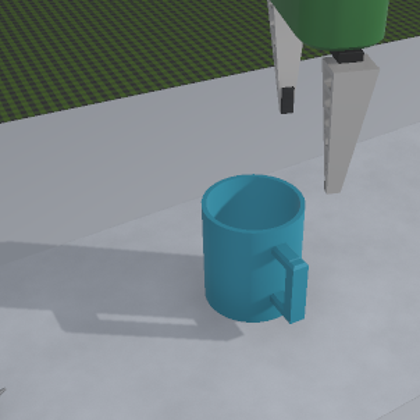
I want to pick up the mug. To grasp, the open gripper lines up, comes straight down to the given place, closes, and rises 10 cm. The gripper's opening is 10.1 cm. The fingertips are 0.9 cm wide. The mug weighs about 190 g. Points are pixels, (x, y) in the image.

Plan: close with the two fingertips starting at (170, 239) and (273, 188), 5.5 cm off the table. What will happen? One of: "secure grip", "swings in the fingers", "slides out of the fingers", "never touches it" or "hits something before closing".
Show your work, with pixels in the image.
Way in: clear.
The fingers overlap it by 2.7 cm from their tips.
They meet a corner or a slope.
That's too steep for friction to hold.
Answer: slides out of the fingers
